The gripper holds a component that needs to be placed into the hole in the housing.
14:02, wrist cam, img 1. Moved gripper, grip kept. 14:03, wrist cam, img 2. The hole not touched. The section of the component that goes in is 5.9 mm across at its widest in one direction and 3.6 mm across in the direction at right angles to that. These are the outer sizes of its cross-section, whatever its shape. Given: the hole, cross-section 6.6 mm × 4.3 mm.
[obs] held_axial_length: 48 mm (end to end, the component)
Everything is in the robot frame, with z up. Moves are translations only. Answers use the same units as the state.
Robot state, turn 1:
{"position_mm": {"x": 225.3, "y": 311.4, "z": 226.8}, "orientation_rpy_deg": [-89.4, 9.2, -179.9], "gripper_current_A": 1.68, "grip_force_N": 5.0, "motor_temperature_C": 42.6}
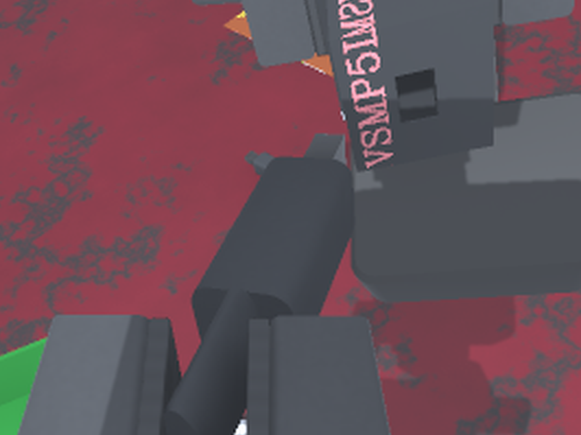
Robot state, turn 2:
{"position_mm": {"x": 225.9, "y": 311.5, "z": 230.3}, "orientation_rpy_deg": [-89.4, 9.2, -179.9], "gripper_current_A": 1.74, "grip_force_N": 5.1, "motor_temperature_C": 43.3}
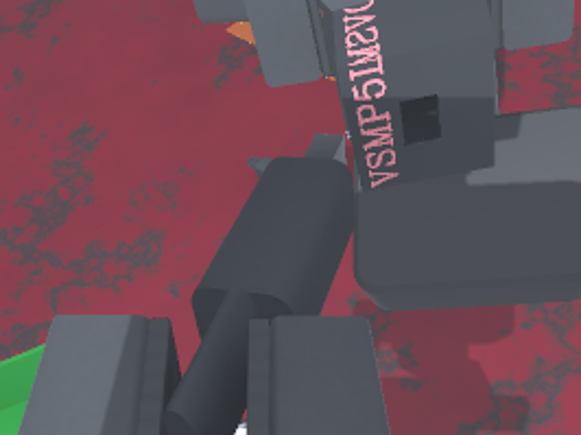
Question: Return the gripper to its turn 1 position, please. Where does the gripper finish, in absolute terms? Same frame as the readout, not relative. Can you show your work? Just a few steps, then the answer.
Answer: Now at {"x": 225.9, "y": 311.5, "z": 230.3}
Move by {"x": -0.6, "y": -0.1, "z": -3.5}
x: 225.9 - 0.6 = 225.3
y: 311.5 - 0.1 = 311.4
z: 230.3 - 3.5 = 226.8
=> {"x": 225.3, "y": 311.4, "z": 226.8}
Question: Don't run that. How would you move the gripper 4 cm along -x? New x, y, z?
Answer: {"x": 185.9, "y": 311.5, "z": 230.3}
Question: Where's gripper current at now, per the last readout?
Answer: 1.74 A
